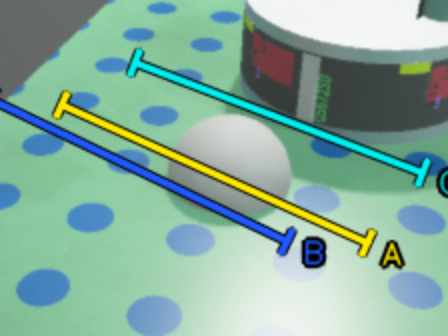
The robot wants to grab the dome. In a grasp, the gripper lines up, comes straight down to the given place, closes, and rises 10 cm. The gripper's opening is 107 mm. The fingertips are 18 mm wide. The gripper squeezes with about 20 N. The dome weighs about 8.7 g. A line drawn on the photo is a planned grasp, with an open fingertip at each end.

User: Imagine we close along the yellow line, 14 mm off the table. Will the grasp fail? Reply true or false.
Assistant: true
